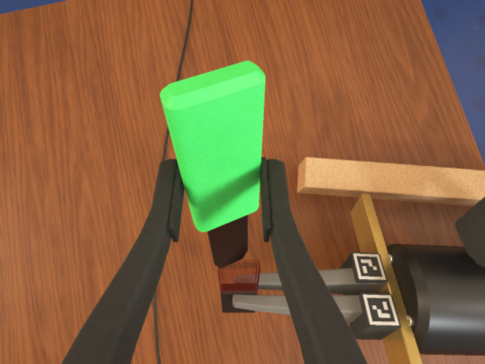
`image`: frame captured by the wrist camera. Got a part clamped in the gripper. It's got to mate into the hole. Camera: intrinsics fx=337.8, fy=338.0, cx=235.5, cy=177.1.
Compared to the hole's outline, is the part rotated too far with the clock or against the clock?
against
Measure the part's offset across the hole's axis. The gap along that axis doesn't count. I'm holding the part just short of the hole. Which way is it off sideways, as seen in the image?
Left.
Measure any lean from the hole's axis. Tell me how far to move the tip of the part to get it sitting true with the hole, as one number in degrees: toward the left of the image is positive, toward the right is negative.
2°
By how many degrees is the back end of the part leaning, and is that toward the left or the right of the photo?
2°, toward the left.
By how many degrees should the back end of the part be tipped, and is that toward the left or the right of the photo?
2°, toward the right.
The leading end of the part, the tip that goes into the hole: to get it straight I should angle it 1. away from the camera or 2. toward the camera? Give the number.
2
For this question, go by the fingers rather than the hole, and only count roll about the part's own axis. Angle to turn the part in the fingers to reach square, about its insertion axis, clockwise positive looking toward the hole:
+24°
